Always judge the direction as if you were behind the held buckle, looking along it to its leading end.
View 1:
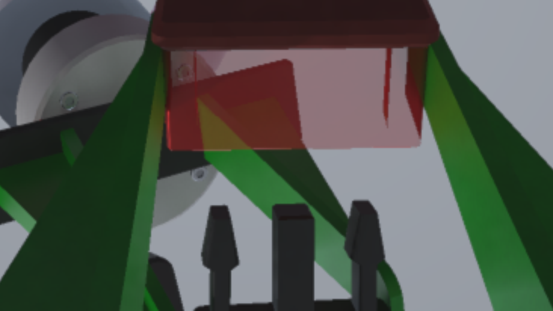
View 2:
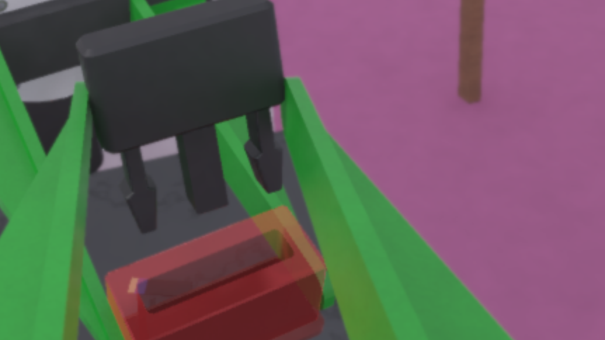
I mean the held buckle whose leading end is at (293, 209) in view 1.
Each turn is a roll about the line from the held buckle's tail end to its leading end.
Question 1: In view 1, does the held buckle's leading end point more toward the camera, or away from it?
Toward
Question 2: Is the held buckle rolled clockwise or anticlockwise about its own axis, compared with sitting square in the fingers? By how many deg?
14.4° anticlockwise
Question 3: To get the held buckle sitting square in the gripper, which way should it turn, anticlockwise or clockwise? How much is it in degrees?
14.4° clockwise
